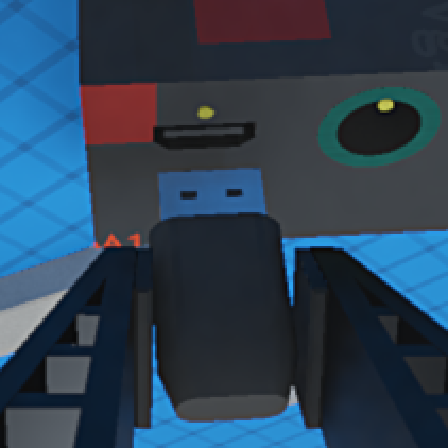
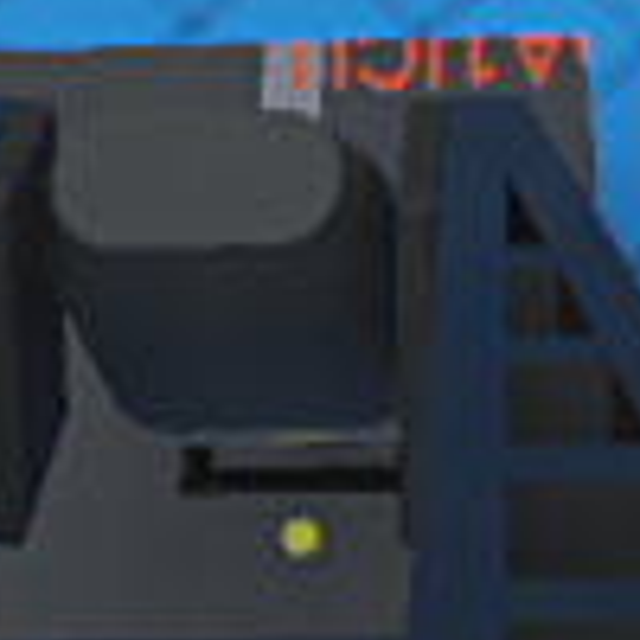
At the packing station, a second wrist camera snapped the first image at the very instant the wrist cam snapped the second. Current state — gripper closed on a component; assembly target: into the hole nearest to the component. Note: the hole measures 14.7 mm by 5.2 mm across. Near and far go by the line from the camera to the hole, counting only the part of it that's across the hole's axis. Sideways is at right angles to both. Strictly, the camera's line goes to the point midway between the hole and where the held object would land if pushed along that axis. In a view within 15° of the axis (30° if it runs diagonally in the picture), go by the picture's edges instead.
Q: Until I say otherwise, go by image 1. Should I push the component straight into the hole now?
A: Yes. It's lined up and straight, so guide it straight in.
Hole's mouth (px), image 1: [204, 136]
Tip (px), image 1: [208, 179]
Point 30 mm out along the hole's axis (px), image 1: [222, 318]
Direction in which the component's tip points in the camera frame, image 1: [-0.07, -0.85, 0.52]
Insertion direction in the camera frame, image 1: [-0.07, -0.85, 0.52]
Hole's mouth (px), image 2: [303, 450]
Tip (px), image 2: [288, 407]
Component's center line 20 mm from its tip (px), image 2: [240, 287]
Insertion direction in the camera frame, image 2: [0.06, 0.38, 0.92]
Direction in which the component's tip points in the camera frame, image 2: [0.06, 0.38, 0.92]
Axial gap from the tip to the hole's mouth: 7.4 mm
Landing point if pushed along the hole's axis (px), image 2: [303, 446]
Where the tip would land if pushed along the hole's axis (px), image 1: [204, 137]
